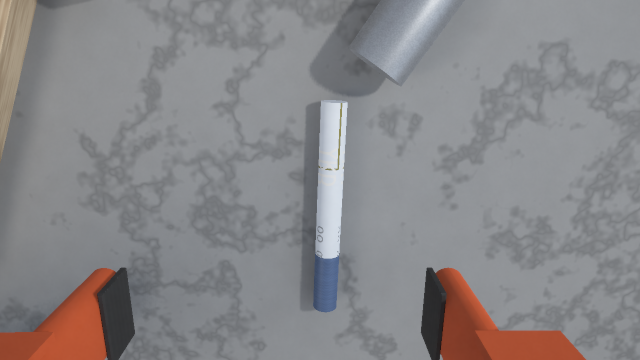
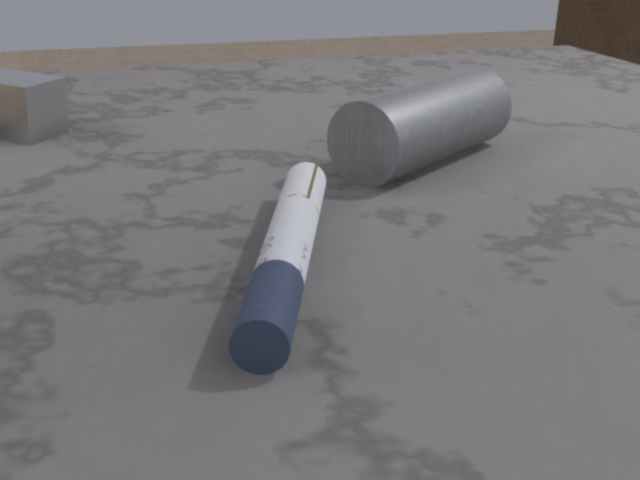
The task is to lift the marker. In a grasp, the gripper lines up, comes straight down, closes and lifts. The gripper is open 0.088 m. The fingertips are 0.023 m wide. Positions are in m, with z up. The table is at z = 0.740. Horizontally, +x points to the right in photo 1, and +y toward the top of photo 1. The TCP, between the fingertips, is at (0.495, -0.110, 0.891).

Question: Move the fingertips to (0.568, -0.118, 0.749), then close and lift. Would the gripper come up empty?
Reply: Yes.

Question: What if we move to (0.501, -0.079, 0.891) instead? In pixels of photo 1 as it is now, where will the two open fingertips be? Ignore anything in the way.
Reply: (139, 203) and (452, 204)

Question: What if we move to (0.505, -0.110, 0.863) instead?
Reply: (192, 256) and (431, 256)

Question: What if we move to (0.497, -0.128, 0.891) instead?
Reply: (146, 350) and (426, 349)

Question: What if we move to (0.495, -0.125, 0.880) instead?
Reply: (150, 321) and (411, 320)

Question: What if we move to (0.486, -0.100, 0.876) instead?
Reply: (120, 247) and (387, 247)

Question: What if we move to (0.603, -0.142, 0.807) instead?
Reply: (416, 262) and (584, 262)

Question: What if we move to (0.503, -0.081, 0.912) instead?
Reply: (112, 240) and (486, 240)
